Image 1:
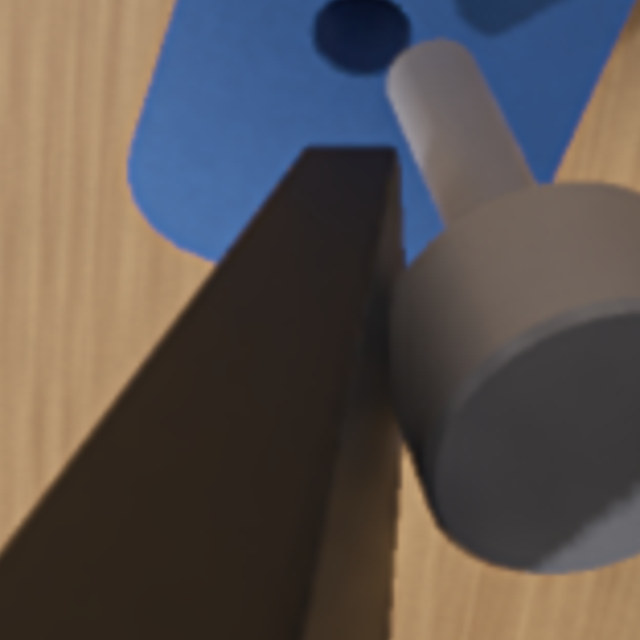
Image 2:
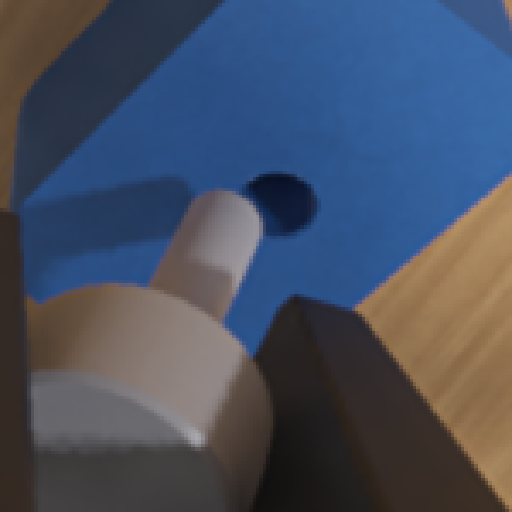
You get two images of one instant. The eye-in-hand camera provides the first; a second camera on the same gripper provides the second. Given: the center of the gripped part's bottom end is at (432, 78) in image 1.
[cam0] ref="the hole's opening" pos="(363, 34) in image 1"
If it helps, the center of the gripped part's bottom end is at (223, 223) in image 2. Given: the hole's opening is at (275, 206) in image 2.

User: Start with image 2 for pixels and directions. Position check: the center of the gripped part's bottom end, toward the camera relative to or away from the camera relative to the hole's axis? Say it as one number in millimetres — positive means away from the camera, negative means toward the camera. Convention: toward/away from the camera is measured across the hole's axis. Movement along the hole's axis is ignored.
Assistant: -2.3
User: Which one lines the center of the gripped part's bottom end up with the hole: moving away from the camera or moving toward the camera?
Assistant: Away
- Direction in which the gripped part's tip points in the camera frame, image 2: [0.29, -0.40, 0.87]
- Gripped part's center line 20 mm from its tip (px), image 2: (148, 379)
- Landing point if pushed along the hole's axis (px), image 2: (221, 187)
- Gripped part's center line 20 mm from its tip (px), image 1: (527, 284)
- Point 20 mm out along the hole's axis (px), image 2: (295, 389)
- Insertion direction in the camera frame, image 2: [0.01, -0.52, 0.85]
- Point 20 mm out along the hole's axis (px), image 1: (331, 236)
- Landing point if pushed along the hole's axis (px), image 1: (436, 38)
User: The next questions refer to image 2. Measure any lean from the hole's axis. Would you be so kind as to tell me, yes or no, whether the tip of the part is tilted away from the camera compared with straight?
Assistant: Yes
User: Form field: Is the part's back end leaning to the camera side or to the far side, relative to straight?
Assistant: The back end leans 9° to the camera side.
